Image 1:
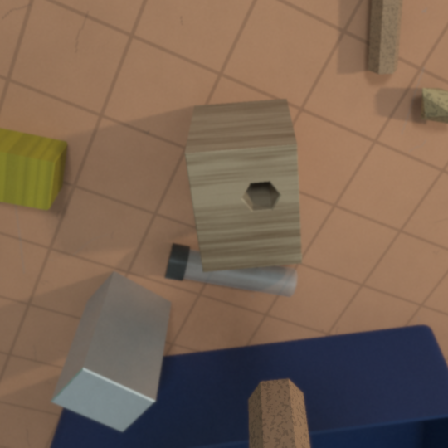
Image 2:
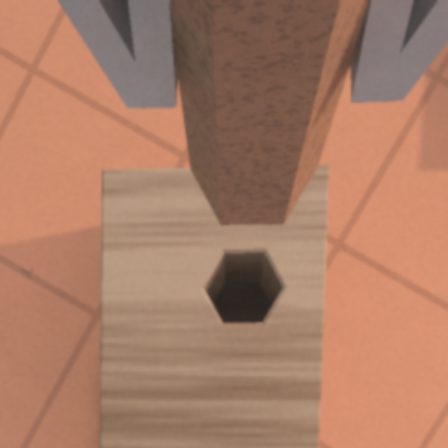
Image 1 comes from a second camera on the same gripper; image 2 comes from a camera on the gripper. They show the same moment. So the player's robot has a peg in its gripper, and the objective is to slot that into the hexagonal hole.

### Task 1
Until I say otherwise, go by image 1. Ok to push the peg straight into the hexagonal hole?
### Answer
Yes. It's lined up and straight, so guide it straight in.
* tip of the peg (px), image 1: (275, 396)
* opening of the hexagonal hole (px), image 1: (261, 196)
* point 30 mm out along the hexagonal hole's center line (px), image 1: (264, 244)
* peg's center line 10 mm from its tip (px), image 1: (278, 436)
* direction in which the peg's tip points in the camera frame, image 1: [-0.08, -0.42, 0.90]
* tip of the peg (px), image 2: (253, 168)
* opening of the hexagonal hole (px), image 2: (243, 287)
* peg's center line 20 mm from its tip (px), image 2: (259, 107)
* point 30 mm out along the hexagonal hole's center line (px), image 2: (245, 261)
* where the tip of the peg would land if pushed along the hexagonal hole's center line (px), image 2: (243, 287)
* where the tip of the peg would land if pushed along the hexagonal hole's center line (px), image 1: (261, 197)

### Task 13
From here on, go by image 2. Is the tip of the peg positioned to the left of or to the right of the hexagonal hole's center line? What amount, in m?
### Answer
0.0000 m
